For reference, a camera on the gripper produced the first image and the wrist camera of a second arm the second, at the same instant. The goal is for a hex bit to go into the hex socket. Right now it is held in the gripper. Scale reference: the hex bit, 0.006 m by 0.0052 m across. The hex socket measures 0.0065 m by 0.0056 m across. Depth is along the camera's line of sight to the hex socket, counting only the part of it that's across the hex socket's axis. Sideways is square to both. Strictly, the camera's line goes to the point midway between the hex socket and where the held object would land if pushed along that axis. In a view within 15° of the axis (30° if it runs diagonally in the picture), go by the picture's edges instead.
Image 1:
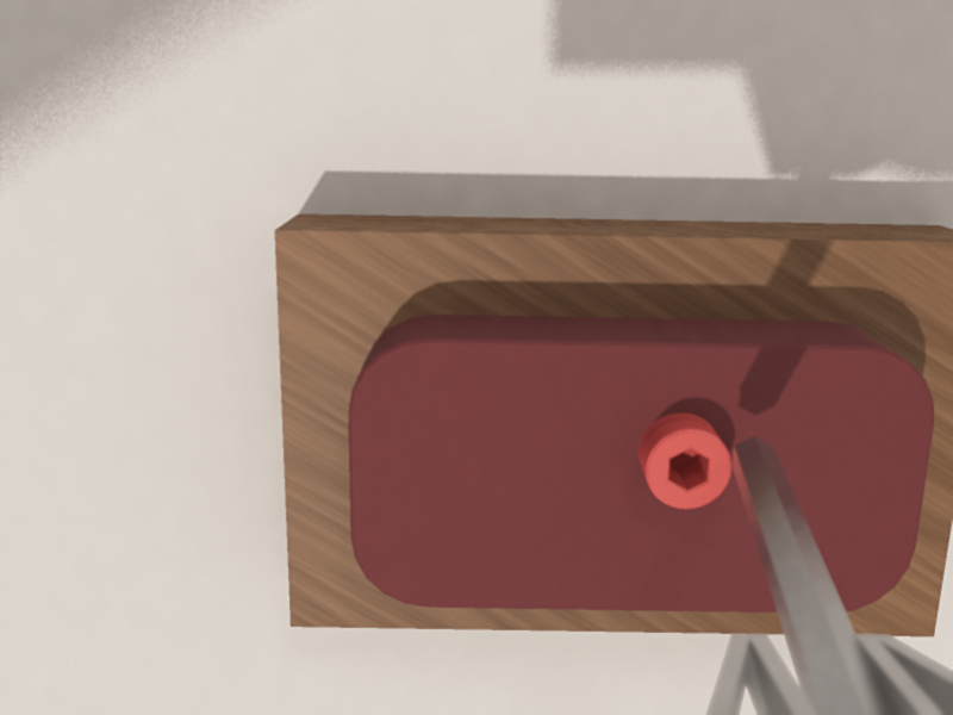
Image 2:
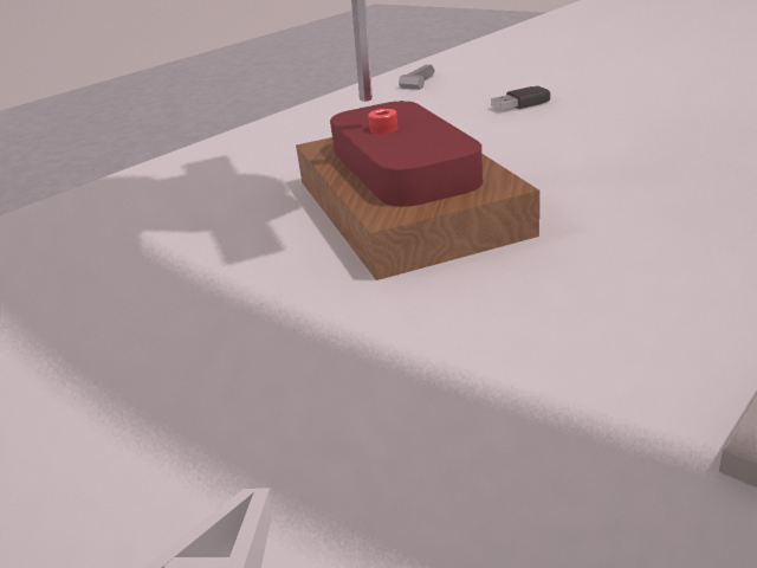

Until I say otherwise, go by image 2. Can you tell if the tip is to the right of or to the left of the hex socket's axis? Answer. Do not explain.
Left
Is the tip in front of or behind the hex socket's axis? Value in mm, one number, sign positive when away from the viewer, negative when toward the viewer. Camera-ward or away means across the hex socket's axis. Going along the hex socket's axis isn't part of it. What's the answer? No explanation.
5.6
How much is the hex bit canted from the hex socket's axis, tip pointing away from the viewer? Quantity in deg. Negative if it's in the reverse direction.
7
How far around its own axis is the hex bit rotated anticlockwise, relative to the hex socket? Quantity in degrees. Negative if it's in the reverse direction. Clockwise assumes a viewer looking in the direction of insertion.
1
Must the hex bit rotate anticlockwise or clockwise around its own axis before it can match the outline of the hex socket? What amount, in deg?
Clockwise, 1°
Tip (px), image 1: (752, 455)
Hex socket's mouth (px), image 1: (689, 470)
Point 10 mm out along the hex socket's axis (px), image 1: (704, 499)
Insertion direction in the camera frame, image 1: [0.00, -0.27, 0.96]
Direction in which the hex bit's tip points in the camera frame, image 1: [0.13, -0.26, 0.96]
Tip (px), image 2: (366, 99)
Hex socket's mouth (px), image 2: (382, 112)
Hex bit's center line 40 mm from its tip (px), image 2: (358, 3)
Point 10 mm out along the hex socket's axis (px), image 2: (379, 89)
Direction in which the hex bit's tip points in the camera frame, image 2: [0.06, 0.80, 0.60]
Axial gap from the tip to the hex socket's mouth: 5.0 mm
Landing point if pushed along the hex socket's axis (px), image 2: (367, 110)
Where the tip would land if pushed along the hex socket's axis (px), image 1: (743, 442)
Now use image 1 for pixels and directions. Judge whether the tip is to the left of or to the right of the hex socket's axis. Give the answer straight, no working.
Right
